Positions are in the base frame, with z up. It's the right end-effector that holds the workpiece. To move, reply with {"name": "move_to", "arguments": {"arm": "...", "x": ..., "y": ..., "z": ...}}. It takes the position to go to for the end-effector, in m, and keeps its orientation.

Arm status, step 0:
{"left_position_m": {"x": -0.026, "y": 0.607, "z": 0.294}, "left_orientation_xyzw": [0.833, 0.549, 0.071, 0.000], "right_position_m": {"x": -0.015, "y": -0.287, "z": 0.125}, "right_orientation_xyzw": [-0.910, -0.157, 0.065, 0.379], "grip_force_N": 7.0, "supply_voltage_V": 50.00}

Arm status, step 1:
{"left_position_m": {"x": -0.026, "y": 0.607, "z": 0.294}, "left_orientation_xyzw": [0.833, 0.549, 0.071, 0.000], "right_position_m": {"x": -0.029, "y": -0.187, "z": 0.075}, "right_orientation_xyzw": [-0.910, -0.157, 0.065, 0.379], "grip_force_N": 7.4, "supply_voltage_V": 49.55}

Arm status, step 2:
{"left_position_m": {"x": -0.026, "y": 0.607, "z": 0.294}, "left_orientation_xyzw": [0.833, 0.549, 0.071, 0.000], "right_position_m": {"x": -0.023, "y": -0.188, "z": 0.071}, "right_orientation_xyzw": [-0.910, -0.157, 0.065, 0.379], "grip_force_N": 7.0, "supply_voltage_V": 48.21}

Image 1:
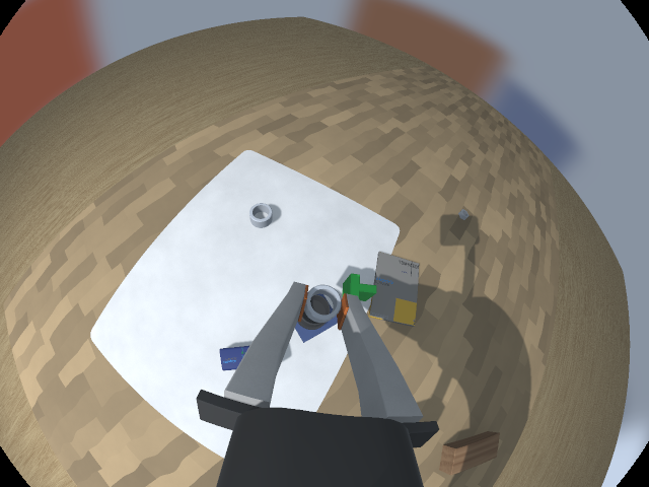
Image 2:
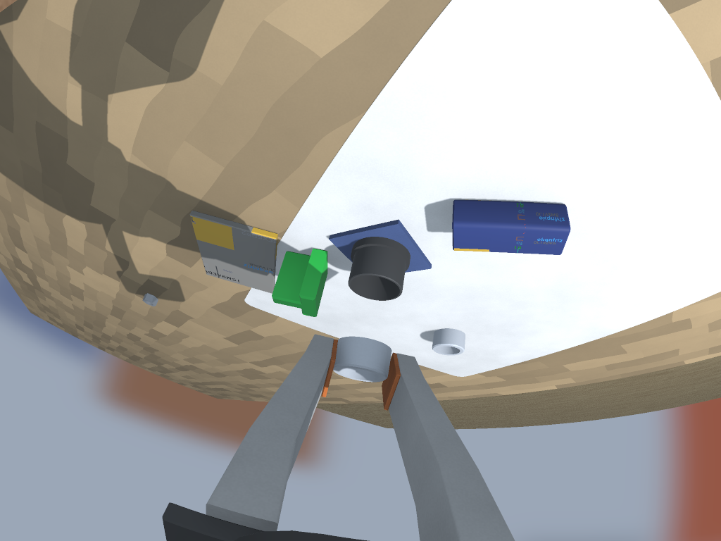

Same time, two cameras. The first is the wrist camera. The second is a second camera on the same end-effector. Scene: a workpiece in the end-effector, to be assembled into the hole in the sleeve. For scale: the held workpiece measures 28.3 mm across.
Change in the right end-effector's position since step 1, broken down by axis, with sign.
{"x": 0.006, "y": -0.001, "z": -0.004}
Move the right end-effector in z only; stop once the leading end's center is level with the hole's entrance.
{"name": "move_to", "arguments": {"arm": "right", "x": -0.023, "y": -0.188, "z": 0.034}}
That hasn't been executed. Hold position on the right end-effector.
{"name": "move_to", "arguments": {"arm": "right", "x": -0.023, "y": -0.188, "z": 0.071}}
